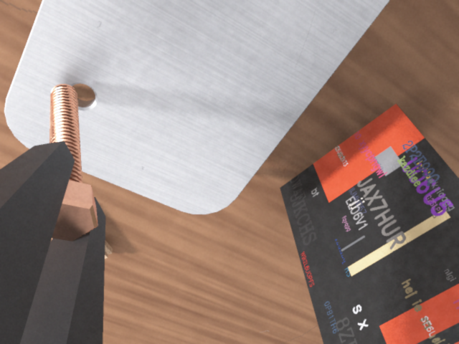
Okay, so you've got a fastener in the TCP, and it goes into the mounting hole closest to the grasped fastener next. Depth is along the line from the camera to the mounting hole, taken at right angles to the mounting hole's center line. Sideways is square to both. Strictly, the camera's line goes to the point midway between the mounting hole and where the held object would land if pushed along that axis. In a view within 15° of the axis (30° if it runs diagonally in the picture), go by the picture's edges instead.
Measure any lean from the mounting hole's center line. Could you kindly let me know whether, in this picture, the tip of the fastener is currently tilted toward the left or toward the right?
The tip is tilted toward the left.
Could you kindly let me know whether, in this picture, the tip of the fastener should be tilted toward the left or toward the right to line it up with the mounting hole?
The tip should be tilted toward the right.
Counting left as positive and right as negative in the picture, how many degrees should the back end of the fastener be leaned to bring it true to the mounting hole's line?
13°
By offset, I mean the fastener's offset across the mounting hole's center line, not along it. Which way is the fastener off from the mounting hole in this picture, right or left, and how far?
Left, 5.0 mm
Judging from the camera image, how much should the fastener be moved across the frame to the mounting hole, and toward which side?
5.0 mm toward the right
